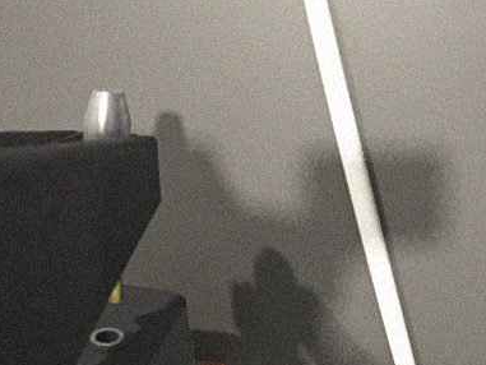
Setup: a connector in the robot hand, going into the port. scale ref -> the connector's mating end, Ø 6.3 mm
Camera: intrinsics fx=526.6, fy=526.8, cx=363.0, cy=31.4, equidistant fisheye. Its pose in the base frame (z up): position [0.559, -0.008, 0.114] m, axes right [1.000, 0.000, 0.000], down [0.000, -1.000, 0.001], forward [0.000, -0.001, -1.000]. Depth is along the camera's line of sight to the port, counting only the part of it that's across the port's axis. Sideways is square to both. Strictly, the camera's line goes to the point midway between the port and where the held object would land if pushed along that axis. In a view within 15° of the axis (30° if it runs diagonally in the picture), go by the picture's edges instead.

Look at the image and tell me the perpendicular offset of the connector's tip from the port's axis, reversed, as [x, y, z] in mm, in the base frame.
[0.0, 0.0, 6.2]
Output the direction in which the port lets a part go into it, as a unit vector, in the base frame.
[0.00, -1.00, 0.00]
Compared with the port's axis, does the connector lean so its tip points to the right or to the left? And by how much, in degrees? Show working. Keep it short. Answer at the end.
Tip at [112, 300]
50 mm back along its center line: [107, 116]
If it were straight, that would be at [91, 115]
The difference has a component of 16.2 px to the right
At about 3.98 px/mm, that's 16.2 / 3.98 = 4.1 mm
Its tail end leans asin(4.1 / 50) = 5° that way, so its tip points to the left
Final answer: Left, 5°
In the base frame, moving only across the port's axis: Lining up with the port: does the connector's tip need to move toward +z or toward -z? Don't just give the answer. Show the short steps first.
Move to the right ≈ -3.2 mm, along [0.86, 0.00, -0.51]
Move away from the viewer ≈ -5.4 mm, along [-0.51, 0.00, -0.86]
z: -3.2 × -0.51 + -5.4 × -0.86 = 6.3 mm
Final answer: +z
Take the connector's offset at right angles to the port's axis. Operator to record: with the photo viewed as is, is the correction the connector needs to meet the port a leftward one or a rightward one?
Leftward
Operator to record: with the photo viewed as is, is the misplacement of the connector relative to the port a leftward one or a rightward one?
Rightward
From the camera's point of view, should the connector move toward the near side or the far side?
Toward the near side.
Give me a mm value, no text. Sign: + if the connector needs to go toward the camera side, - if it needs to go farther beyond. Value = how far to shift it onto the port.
5.4
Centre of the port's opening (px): [107, 336]
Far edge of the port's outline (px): [105, 330]
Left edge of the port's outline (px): [94, 338]
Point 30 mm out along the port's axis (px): [89, 232]
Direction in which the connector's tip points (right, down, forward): [-0.09, 1.00, -0.01]
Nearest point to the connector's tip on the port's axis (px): [102, 311]
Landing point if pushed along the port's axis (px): [116, 325]
